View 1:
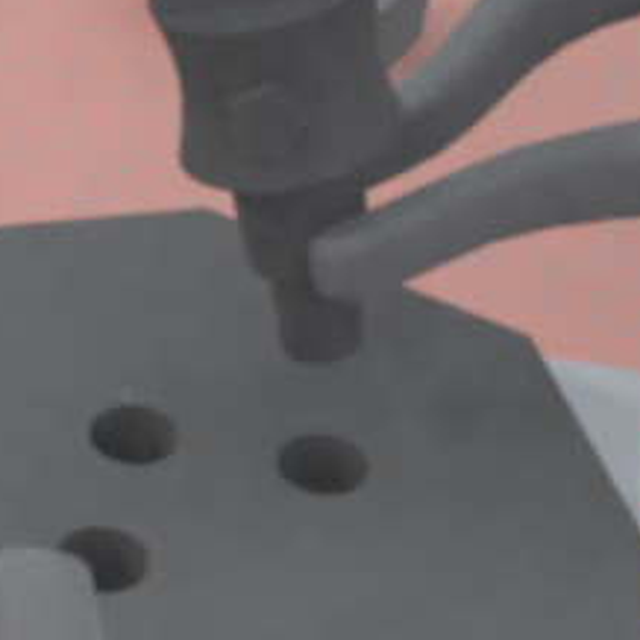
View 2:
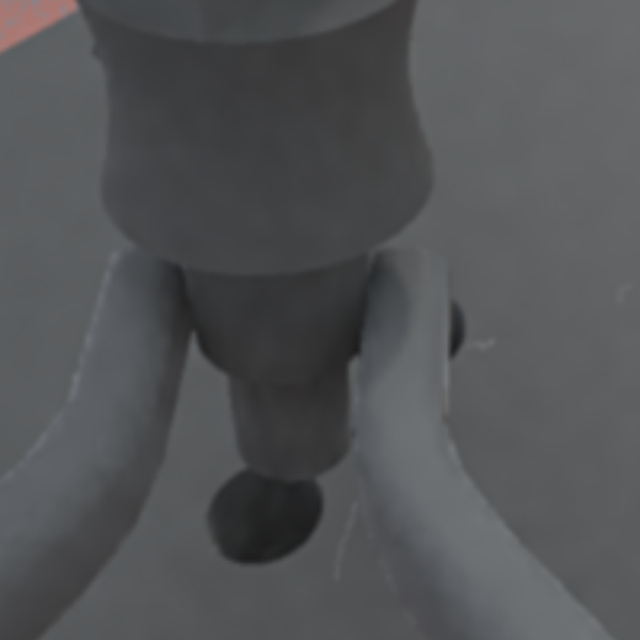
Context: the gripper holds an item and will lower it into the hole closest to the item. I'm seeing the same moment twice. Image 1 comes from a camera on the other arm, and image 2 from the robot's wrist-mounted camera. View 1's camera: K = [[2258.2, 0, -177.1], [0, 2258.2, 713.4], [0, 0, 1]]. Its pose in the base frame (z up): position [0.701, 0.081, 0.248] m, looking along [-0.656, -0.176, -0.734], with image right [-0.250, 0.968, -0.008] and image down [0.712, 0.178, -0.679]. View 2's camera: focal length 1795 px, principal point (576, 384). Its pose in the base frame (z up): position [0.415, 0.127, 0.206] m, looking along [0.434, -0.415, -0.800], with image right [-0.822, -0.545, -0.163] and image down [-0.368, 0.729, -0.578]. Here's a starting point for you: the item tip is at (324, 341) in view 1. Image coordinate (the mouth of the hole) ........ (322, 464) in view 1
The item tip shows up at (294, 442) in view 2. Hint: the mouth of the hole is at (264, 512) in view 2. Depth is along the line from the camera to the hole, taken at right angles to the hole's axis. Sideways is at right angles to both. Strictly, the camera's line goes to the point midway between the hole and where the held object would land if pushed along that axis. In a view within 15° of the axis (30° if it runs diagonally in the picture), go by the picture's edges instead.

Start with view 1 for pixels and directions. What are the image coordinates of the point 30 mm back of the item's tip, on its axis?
(283, 98)

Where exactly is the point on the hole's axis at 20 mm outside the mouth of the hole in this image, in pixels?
(351, 321)

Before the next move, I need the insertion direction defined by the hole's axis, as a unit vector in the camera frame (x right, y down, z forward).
[0.01, 0.68, 0.73]

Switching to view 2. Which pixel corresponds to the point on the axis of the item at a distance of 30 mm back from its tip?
(264, 125)

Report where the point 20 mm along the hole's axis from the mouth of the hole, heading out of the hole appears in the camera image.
(186, 377)

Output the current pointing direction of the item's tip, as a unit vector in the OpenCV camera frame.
[-0.03, 0.75, 0.66]

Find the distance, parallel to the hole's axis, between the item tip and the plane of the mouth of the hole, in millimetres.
12.2 mm

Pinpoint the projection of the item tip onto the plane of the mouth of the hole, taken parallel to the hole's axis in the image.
(336, 520)

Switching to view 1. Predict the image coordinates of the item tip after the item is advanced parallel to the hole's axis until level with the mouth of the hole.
(307, 426)

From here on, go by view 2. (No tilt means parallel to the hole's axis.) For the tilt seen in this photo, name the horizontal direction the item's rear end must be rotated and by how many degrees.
Left, 16°

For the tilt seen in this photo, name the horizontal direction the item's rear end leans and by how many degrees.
Right, 16°

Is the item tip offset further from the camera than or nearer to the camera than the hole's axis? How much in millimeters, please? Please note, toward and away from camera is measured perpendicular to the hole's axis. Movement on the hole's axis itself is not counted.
nearer, 4.5 mm

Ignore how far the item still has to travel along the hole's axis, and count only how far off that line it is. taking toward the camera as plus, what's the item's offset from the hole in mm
+4.5 mm

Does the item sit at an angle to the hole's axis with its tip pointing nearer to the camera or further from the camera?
nearer

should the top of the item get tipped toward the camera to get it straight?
yes
